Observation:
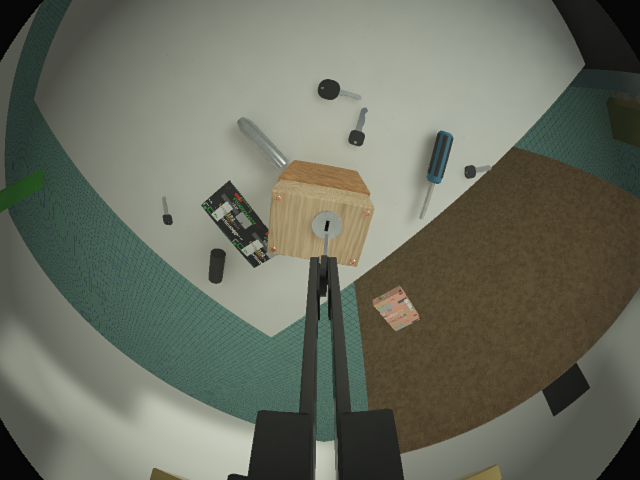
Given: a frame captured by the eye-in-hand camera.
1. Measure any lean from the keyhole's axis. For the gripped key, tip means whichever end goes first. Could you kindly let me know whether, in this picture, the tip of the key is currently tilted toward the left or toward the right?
The tip is tilted toward the right.
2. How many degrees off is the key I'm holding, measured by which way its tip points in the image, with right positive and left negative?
2°
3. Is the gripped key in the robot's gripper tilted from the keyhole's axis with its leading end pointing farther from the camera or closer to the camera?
closer
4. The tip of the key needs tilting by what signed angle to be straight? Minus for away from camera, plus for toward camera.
-2°
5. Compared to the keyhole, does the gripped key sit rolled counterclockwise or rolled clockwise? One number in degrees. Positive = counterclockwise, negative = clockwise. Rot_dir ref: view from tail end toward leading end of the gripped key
11
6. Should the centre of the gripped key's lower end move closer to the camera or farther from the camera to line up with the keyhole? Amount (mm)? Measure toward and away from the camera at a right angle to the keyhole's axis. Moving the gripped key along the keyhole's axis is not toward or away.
farther, 1.0 mm
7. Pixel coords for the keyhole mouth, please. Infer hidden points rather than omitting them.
(327,226)
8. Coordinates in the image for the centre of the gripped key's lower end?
(327,237)
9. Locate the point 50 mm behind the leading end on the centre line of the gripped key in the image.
(323,285)
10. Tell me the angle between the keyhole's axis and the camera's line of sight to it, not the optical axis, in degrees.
25°
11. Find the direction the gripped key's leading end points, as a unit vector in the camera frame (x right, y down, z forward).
[0.07, -0.51, 0.86]
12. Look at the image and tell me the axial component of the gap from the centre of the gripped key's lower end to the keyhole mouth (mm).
20.3 mm
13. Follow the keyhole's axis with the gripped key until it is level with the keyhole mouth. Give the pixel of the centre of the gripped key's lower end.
(327,224)
